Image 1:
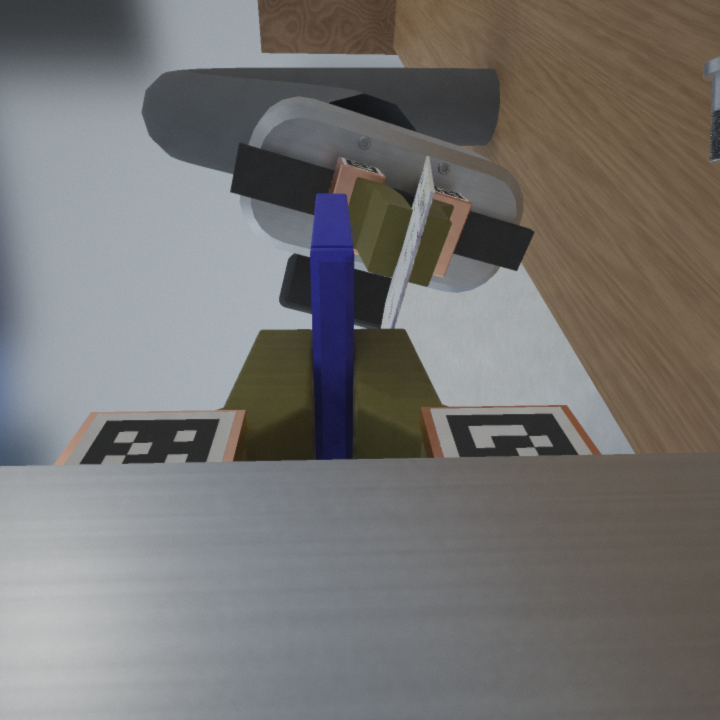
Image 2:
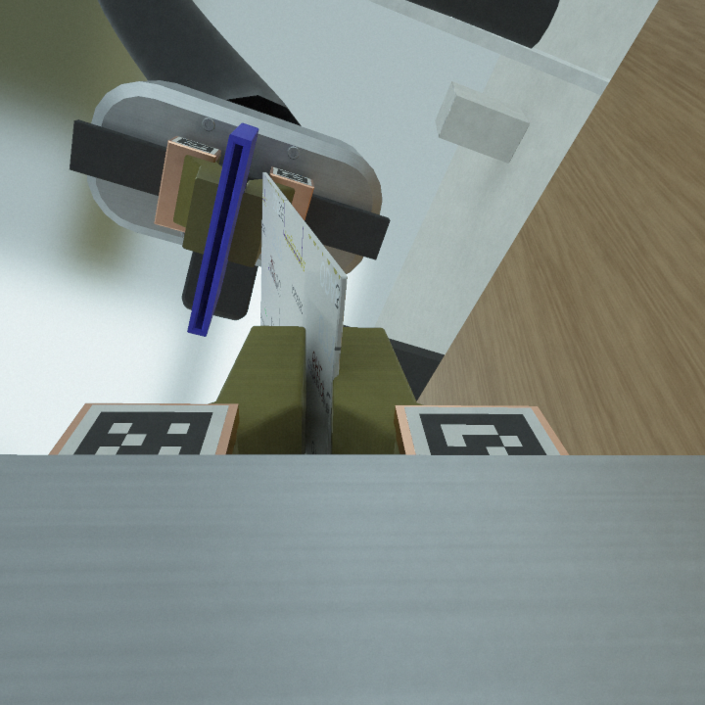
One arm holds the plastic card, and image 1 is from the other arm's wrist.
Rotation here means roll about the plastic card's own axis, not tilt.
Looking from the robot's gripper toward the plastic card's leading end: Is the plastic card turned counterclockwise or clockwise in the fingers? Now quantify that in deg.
Clockwise, 3°
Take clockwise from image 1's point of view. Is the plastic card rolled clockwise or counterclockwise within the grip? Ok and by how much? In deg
Counterclockwise, 3°
